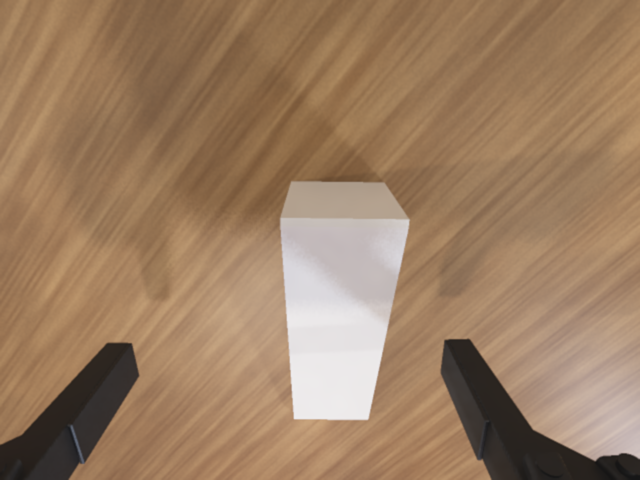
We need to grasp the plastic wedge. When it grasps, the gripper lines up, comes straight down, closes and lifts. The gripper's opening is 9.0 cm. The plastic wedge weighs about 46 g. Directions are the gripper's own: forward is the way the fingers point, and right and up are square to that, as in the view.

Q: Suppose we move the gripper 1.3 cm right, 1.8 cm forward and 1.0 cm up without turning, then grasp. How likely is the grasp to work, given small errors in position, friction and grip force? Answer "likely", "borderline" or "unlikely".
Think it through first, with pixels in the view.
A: Open fingertips: (194, 297) and (468, 294)
Their height above the table: 0.5 cm
Way in: clear.
The fingers overlap it by 2.0 cm from their tips.
Width at the pads: 2.8 cm
Once gripped, the pads press on it head-on.
Weight: about 46 g
Center of mass: (336, 296), 0.4 cm horizontally from the middle of where it's gripped
The pads can hold that.
Answer: likely
